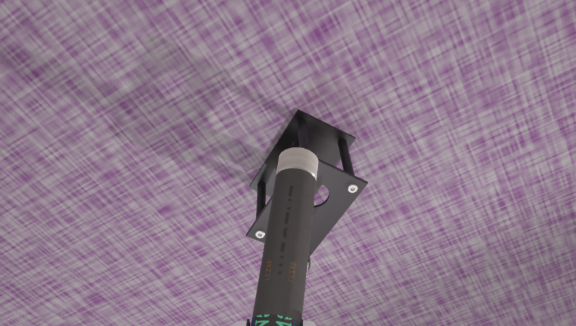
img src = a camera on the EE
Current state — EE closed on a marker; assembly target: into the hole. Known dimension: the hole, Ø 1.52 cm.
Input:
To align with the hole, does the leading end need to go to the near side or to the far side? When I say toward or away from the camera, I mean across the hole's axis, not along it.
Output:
Far side
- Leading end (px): [298, 158]
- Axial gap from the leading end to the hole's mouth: 37.3 mm
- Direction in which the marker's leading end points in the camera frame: [0.12, -0.79, 0.60]
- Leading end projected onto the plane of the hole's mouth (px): [295, 110]

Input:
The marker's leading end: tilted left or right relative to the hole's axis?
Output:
Right
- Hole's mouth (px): [313, 195]
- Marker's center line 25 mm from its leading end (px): [290, 216]

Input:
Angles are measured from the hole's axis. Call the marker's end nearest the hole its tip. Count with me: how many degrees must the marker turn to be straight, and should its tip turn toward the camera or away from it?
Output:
18 degrees, away from the camera.
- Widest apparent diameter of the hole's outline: 31 px
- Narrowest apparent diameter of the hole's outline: 25 px
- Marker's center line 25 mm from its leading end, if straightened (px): [302, 200]
